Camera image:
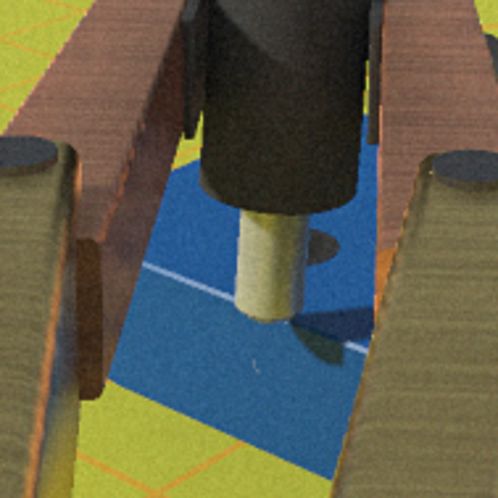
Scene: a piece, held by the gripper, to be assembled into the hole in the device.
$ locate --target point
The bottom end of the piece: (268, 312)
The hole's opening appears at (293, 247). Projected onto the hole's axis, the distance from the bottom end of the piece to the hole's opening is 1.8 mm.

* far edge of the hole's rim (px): (293, 232)
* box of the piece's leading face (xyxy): [244, 302, 292, 323]
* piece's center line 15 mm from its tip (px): (281, 135)
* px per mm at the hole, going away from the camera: 4.9
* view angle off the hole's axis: 65°
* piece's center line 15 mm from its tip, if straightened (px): (267, 137)
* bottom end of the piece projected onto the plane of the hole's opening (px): (268, 332)
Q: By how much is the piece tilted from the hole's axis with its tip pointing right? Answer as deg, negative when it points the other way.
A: -4
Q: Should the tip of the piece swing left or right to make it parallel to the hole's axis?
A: right
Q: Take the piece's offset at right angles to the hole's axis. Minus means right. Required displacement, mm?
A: -2.1 mm
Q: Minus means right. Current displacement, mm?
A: 2.1 mm
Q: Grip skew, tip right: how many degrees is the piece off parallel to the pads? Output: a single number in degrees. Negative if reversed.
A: -3
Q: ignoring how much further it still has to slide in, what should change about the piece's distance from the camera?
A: make it farther
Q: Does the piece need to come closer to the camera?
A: No.
